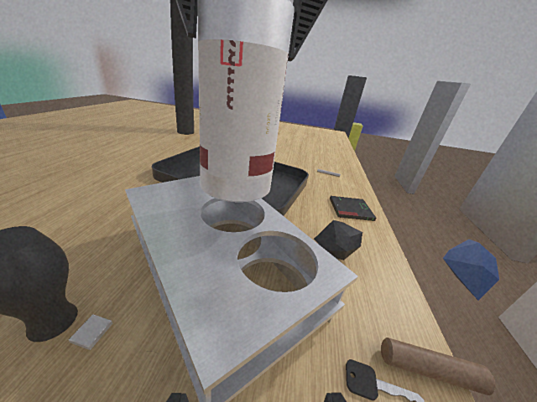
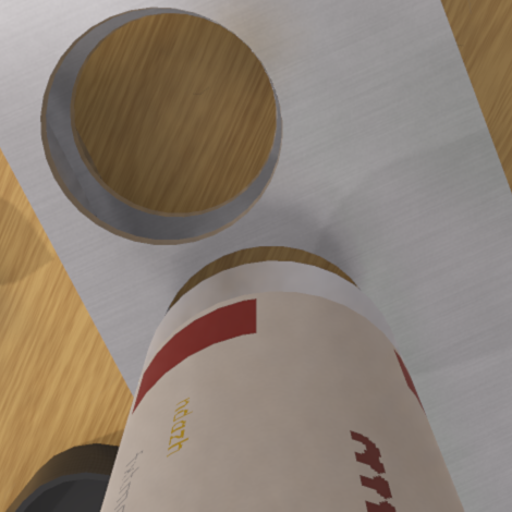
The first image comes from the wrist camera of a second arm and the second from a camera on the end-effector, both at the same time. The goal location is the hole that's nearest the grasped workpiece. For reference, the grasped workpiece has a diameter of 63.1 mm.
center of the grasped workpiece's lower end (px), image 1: [235, 187]
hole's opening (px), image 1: [233, 211]
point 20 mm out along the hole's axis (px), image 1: [234, 194]
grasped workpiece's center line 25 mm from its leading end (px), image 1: [237, 160]
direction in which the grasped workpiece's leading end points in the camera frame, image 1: [-0.10, 0.90, 0.43]
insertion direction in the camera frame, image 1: [-0.10, 0.86, 0.50]
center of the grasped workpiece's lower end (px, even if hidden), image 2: [273, 376]
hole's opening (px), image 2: [269, 352]
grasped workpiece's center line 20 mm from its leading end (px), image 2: [276, 422]
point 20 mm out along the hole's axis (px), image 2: [272, 382]
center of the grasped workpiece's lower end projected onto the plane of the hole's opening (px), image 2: [269, 327]
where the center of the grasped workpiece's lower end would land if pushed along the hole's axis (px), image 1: [234, 216]
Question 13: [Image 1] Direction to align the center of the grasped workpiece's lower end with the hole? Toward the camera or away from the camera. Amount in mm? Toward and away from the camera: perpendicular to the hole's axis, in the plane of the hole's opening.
away, 7.7 mm
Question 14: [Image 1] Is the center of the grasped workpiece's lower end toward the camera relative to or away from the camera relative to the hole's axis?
toward
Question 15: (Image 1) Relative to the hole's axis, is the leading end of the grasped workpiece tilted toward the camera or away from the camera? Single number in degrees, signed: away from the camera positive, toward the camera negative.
-4
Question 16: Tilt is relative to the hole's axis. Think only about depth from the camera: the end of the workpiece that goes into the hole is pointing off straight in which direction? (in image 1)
Toward the camera
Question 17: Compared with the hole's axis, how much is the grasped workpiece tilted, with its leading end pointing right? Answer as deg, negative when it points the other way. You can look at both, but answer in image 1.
0
